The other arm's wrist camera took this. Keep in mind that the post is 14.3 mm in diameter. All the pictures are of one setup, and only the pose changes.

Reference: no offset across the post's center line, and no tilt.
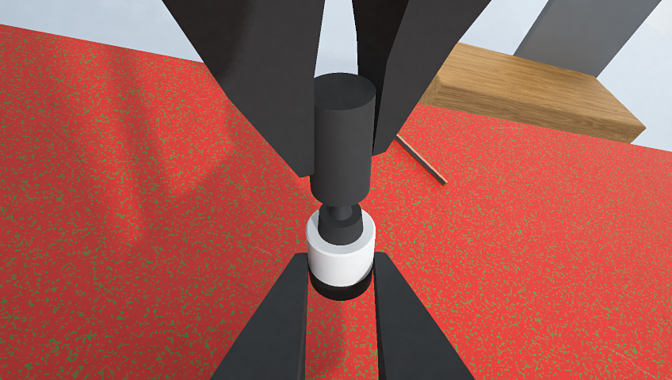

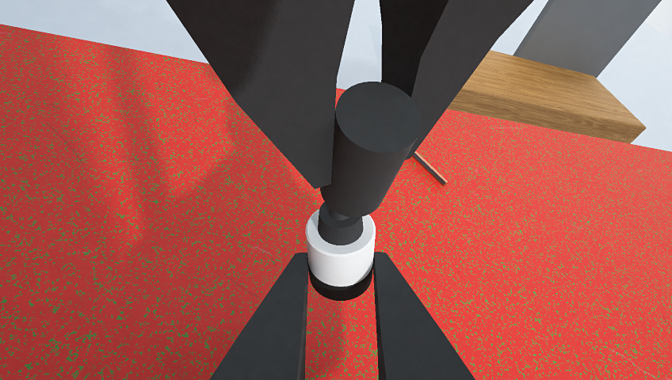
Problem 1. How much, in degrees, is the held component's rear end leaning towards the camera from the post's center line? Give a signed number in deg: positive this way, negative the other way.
19
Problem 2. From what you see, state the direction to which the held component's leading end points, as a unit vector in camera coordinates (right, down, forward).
[-0.13, 0.45, 0.88]

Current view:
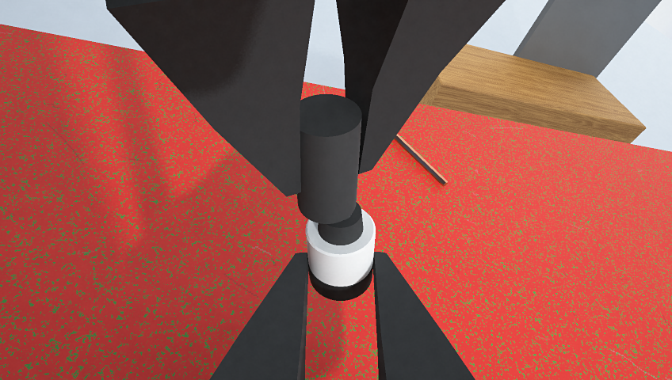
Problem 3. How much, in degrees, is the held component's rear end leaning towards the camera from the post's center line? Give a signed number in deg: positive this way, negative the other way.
2
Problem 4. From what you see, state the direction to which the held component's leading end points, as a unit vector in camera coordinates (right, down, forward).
[-0.01, 0.69, 0.72]

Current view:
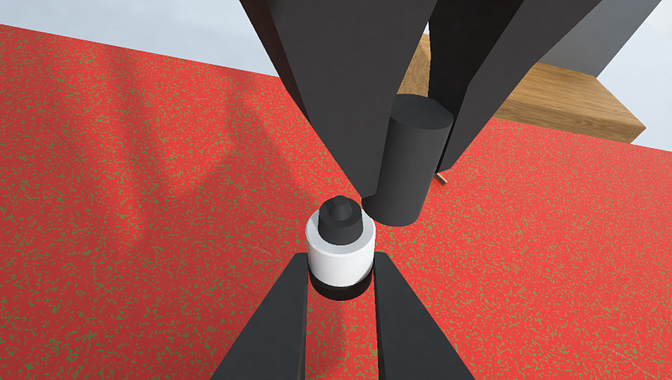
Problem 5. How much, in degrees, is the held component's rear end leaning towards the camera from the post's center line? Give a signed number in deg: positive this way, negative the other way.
-5
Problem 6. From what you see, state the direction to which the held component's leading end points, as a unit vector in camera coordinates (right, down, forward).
[-0.13, 0.76, 0.64]

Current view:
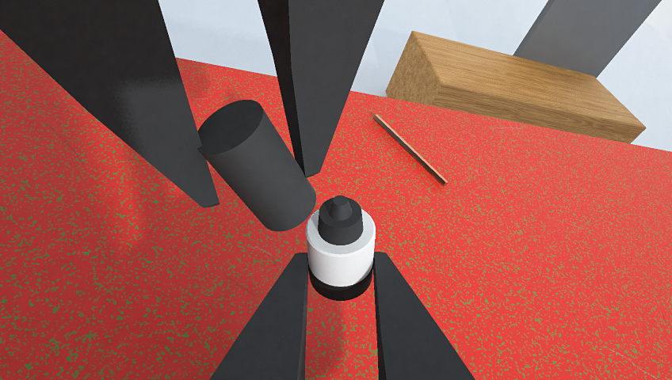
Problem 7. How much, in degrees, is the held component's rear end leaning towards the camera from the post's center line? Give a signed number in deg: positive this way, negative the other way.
4
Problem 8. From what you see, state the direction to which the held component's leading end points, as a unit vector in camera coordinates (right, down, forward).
[0.34, 0.60, 0.72]

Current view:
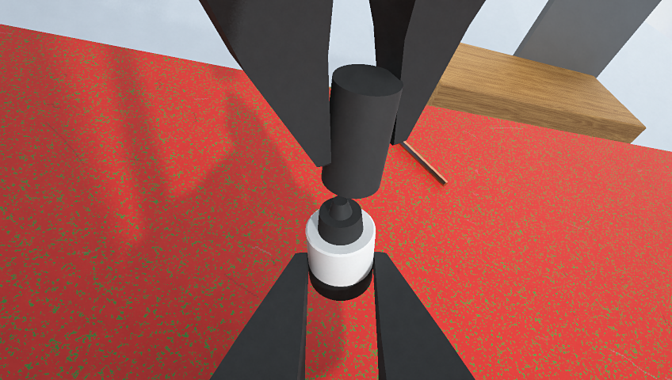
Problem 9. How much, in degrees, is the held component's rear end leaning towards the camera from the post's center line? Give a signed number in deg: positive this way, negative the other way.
-4
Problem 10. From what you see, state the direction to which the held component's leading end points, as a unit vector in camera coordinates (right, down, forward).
[-0.11, 0.76, 0.65]

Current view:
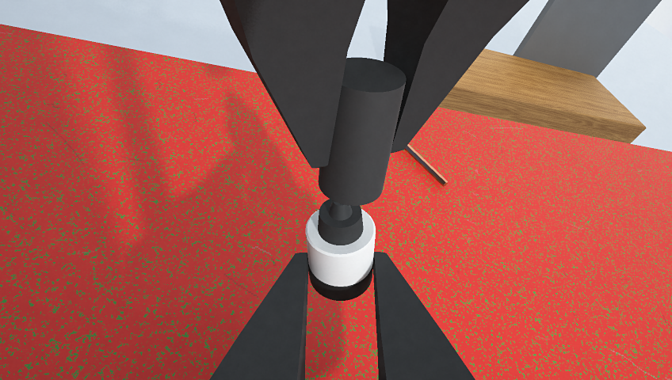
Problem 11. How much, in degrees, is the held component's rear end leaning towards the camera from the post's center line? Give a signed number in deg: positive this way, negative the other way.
-4
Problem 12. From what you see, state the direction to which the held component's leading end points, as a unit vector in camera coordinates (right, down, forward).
[-0.09, 0.76, 0.65]

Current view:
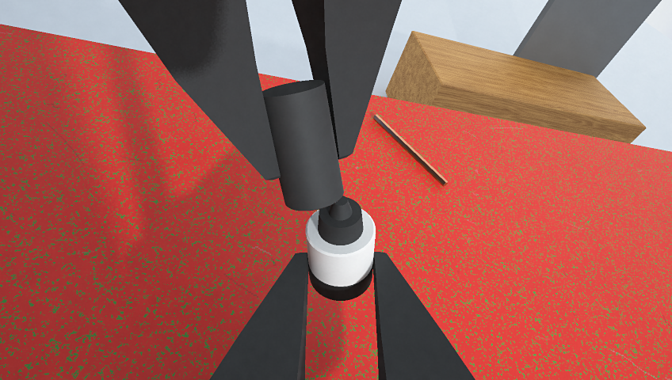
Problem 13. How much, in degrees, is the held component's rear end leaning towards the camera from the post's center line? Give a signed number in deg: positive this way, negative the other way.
-20
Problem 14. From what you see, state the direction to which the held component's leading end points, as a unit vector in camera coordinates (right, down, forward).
[0.17, 0.90, 0.41]
